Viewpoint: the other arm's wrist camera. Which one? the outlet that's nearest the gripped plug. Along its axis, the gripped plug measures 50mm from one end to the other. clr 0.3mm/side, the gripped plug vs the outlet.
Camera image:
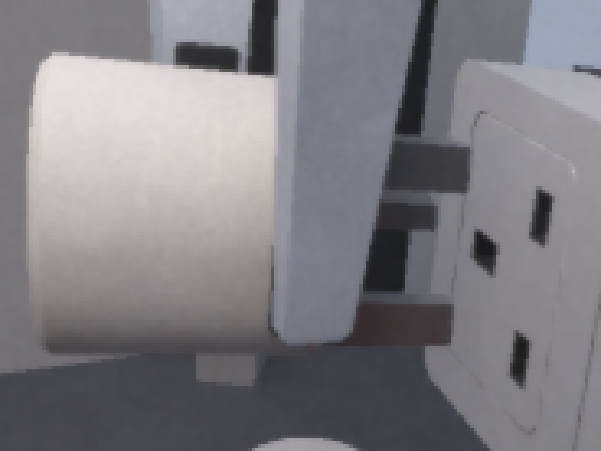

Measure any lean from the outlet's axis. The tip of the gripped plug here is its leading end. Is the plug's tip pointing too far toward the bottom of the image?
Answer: Yes
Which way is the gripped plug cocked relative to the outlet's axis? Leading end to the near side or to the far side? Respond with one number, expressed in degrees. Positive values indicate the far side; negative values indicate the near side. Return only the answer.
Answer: -8
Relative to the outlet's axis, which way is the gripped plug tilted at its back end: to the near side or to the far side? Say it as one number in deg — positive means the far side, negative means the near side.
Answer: 8
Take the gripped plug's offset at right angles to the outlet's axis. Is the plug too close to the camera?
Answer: Yes.
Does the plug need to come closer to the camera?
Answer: No.
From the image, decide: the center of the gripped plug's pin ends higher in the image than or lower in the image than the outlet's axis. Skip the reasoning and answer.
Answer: higher
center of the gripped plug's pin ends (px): [443, 225]
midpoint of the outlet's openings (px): [503, 267]
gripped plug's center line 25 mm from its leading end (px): [259, 215]
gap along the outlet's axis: 10.5 mm
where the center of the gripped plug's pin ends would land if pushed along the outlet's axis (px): [509, 226]
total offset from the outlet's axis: 6.6 mm
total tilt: 8 deg
